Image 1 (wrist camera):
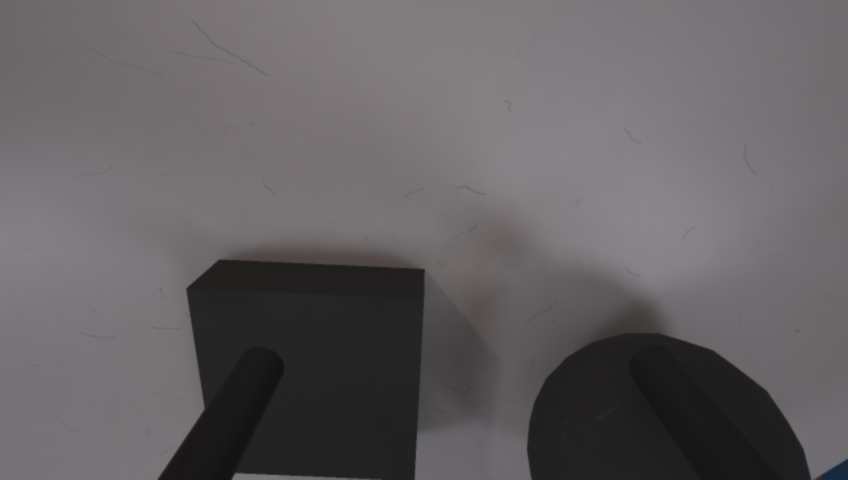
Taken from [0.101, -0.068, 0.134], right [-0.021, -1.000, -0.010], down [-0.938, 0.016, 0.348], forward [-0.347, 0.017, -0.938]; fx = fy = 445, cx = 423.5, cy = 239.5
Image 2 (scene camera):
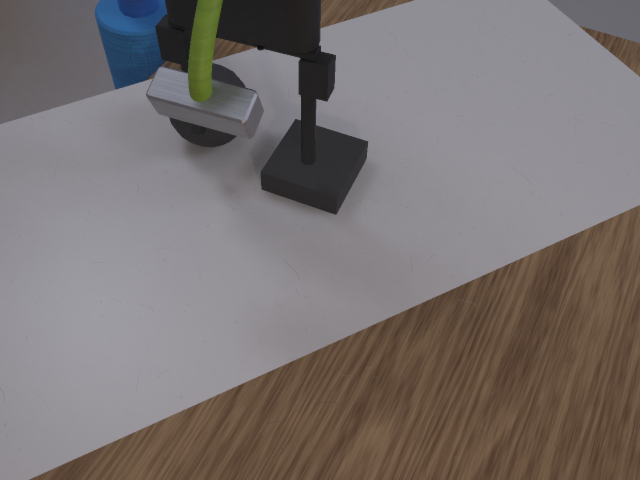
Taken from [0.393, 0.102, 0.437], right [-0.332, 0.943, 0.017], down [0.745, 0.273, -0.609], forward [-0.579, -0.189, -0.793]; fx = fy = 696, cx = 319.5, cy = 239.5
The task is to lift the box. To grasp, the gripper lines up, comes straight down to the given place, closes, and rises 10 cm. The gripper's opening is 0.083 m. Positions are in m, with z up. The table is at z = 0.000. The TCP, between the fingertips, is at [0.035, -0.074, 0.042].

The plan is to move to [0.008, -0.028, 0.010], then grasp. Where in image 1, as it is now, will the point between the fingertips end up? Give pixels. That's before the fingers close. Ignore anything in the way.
[311, 372]

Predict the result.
It's held firmly, and lifts cleanly.

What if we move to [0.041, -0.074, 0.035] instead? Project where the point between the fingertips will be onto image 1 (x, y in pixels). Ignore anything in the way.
[453, 323]
